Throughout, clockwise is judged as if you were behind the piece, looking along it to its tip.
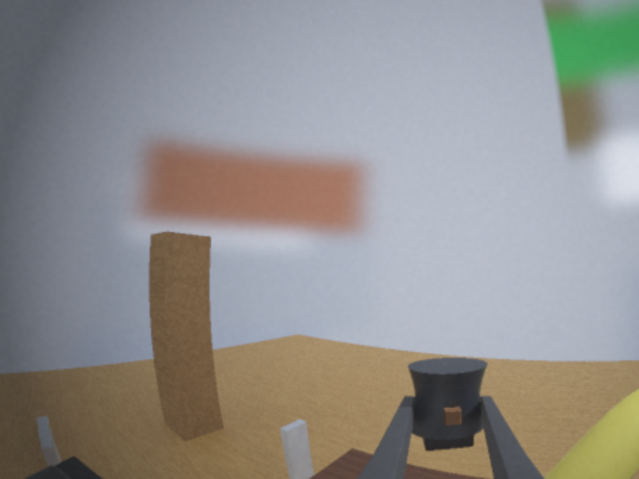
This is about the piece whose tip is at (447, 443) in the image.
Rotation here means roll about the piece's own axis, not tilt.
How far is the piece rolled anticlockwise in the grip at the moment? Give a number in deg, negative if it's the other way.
10
